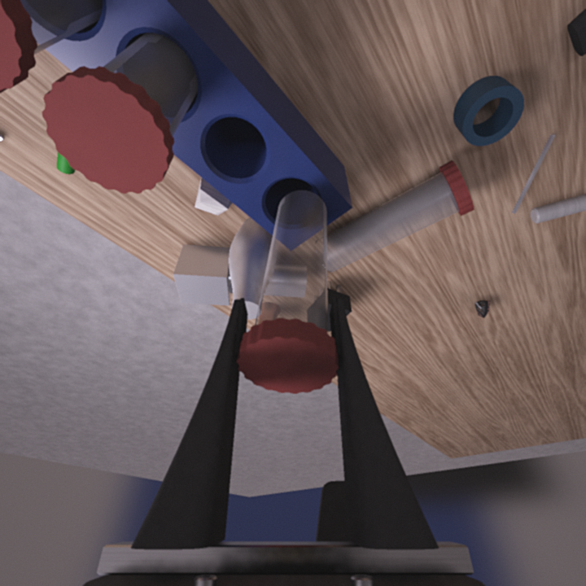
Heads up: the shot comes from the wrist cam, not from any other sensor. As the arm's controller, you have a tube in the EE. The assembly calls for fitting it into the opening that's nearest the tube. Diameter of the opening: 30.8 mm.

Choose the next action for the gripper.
Swing the tube's back end 4° right and 5° to the far side, pivoting on its leading end. Move the tube 6 mm left and 4 mm to the near side. Then slide it straight in.
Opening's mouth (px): [291, 204]
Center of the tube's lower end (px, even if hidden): [302, 212]
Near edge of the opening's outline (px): [291, 179]
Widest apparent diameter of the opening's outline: 53 px
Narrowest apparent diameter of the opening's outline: 47 px
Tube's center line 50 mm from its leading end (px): [297, 267]
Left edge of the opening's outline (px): [265, 205]
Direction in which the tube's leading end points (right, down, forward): [0.07, -0.71, 0.70]
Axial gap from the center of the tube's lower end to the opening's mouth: 2 mm
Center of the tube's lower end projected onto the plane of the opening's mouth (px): [302, 211]
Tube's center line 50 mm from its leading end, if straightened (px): [304, 274]
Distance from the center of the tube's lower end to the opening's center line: 7 mm
